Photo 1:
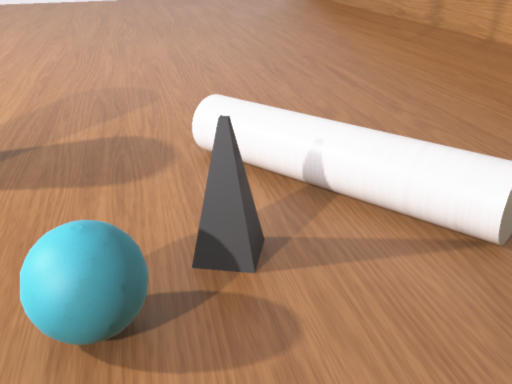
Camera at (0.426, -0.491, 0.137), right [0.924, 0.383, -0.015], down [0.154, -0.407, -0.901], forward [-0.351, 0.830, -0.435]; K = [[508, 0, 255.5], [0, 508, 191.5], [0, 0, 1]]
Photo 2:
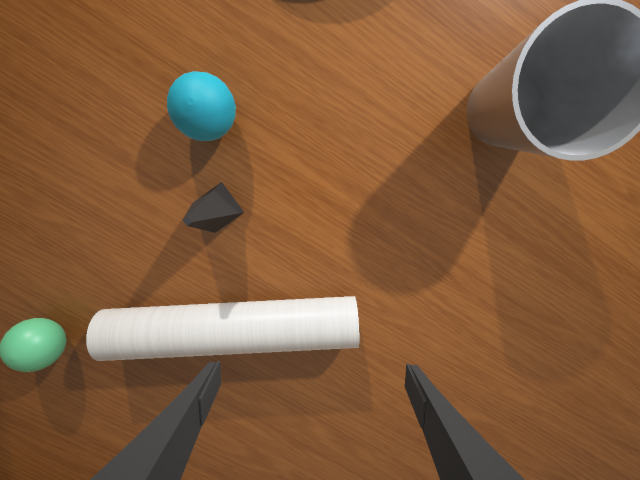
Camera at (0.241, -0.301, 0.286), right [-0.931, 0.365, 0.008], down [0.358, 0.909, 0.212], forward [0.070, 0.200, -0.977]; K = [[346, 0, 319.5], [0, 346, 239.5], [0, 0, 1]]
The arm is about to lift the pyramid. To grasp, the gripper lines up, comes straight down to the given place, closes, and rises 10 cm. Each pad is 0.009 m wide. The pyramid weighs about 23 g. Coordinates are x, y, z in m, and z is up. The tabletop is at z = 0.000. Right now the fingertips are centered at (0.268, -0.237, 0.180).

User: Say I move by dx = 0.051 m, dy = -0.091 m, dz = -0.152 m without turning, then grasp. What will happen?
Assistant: The fingers miss it, and close on air.

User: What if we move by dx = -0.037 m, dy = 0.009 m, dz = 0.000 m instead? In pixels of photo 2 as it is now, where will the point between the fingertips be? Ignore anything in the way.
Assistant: (423, 359)

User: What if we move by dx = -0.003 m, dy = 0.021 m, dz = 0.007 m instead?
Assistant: (344, 433)

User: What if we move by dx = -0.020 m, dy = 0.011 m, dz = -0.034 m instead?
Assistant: (364, 334)

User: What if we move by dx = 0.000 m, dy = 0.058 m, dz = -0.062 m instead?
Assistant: (353, 396)
